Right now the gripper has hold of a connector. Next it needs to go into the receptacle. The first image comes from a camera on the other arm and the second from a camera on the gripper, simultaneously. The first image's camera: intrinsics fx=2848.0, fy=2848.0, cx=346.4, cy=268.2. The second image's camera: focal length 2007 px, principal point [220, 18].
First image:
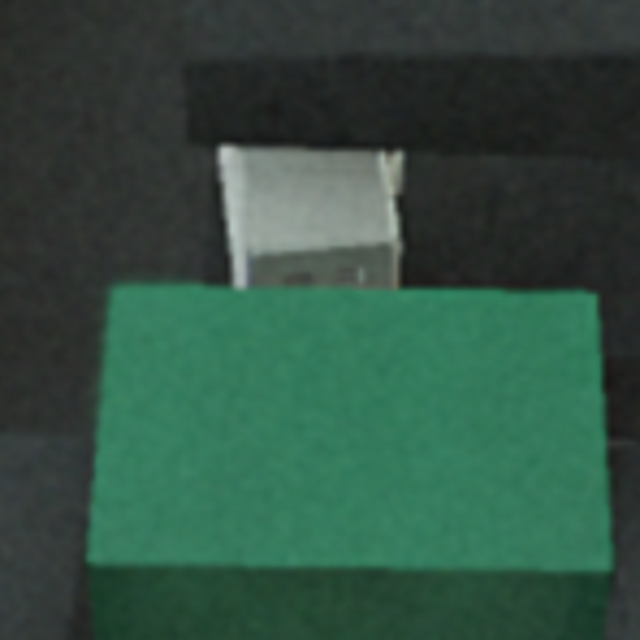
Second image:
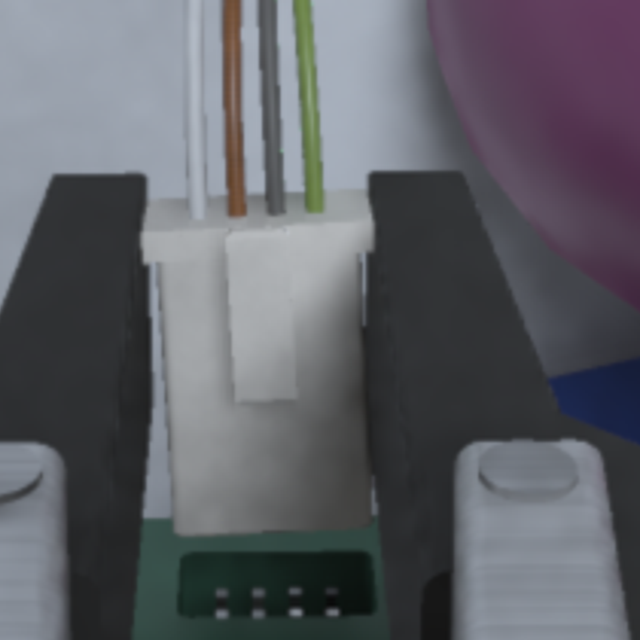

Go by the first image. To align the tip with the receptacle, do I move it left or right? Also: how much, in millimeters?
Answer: 0.4 mm left
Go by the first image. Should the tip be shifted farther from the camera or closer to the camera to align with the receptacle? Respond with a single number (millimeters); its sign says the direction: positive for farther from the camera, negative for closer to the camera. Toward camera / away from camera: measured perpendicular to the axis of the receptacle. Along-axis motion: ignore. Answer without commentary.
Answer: 0.1
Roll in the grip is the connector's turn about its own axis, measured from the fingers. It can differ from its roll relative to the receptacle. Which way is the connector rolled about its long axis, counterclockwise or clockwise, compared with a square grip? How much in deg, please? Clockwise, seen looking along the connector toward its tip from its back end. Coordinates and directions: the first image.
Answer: 0.2° clockwise
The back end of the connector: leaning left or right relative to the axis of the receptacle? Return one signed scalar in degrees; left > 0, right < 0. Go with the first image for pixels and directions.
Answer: 7.7
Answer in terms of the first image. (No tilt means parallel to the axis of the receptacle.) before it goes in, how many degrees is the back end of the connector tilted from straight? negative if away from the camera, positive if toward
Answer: +2.1°
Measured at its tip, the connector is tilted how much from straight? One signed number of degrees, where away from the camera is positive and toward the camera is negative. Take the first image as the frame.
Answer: +2.1°
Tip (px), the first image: [323, 325]
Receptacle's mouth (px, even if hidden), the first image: [312, 418]
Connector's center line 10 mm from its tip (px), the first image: [300, 173]
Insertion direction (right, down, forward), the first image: [-0.01, 0.76, -0.65]
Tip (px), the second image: [273, 510]
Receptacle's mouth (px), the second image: [276, 583]
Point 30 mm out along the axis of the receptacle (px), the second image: [270, 168]
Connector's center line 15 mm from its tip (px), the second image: [261, 293]
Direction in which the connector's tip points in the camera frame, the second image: [0.06, 0.98, 0.17]
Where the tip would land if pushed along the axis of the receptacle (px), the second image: [274, 586]
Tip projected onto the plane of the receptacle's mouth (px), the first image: [320, 417]
